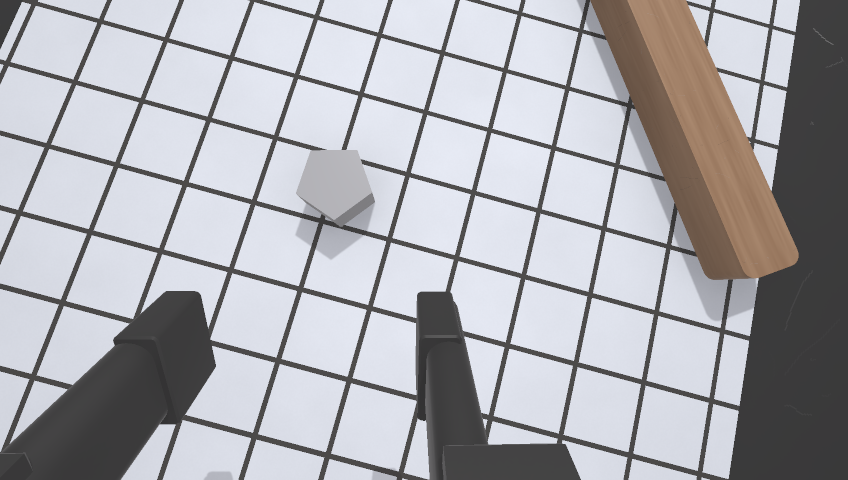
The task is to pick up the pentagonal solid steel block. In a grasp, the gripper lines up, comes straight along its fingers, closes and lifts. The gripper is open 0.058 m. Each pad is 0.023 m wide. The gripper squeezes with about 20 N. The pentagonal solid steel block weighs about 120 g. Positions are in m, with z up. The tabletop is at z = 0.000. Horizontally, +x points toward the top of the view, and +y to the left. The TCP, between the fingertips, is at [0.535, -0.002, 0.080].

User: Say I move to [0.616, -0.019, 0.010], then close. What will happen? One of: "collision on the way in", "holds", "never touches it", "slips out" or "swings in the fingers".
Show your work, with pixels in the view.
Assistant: Open fingertips: [327, 146] and [447, 148]
Their height above the table: 0.010 m
Way in: a finger hits the pentagonal solid steel block at [303, 180].
Answer: collision on the way in

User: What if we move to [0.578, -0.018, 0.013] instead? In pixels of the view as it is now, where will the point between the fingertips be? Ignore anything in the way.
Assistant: [384, 223]

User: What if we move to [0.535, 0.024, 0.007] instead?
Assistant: [293, 315]

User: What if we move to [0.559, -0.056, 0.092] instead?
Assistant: [511, 243]

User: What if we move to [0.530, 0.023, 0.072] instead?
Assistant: [234, 345]

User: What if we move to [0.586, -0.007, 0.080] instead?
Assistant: [337, 159]

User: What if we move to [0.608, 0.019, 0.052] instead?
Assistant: [282, 125]

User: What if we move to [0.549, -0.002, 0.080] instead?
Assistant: [315, 283]

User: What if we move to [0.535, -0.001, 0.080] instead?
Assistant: [312, 330]
